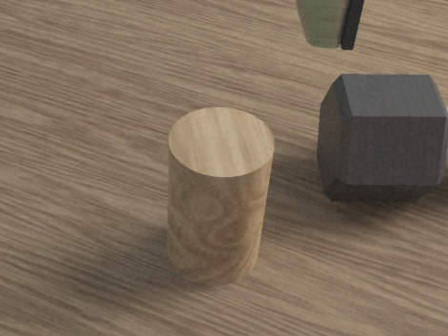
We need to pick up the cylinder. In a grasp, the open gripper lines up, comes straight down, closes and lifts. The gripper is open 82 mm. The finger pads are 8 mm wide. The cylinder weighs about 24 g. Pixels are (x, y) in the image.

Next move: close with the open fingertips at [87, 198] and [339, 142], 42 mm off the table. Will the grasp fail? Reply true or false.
false
